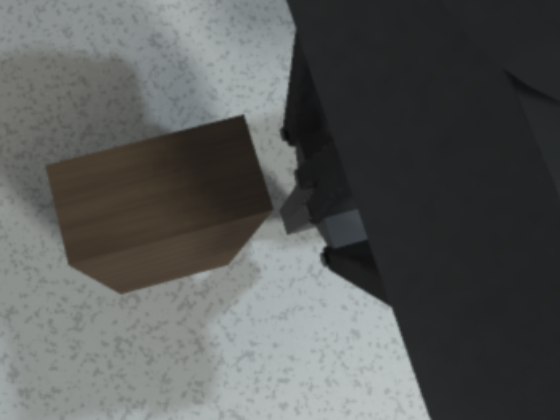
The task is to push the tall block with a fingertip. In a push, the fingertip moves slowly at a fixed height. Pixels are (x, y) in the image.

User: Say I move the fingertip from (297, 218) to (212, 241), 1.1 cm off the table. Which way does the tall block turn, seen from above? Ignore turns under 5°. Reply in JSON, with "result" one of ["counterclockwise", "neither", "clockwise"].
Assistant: {"result": "neither"}
